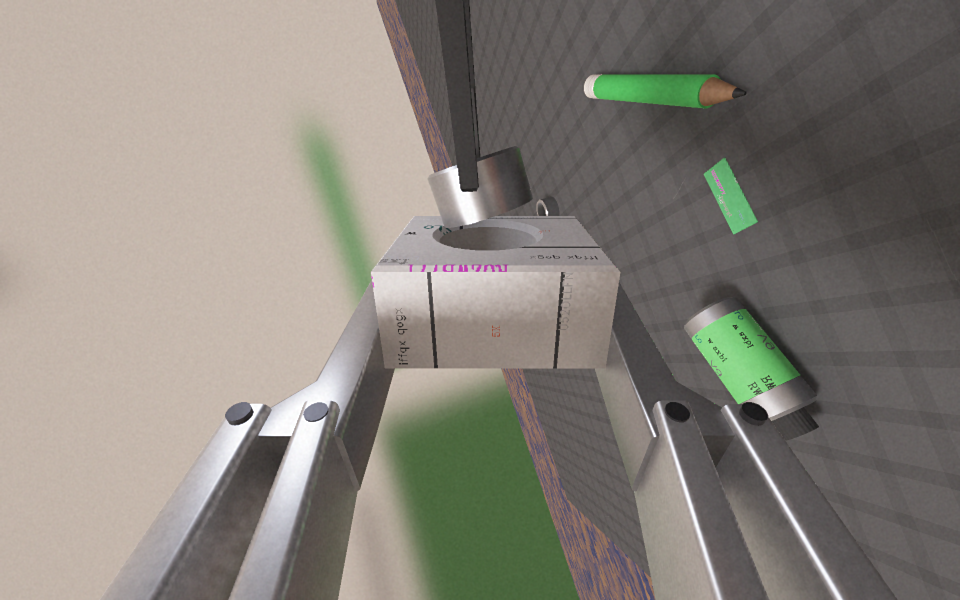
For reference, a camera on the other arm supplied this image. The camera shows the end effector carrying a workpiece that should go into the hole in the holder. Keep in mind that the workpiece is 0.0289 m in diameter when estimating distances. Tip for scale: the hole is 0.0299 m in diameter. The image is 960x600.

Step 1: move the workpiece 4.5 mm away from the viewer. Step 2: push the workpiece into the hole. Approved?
Not yet. That move goes the wrong way. Tilt the workpiece's rear end 18 degrees to the right and 6 degrees toward the viewer, pivoting on its leading end. Shift the workpiece 4.5 mm toward the viewer. Then push it straight in.
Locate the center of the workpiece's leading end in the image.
(488, 212)
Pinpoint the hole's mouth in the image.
(487, 233)
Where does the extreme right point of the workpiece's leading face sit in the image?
(532, 197)
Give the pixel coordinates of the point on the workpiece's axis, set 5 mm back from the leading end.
(483, 196)
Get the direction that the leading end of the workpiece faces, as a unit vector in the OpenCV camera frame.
[0.30, 0.90, 0.32]
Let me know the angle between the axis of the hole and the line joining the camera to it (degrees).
74 degrees
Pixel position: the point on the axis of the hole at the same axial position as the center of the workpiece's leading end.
(487, 215)
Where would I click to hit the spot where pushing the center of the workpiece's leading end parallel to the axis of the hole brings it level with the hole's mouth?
(488, 229)
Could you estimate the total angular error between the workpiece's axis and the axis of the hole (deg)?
18 degrees
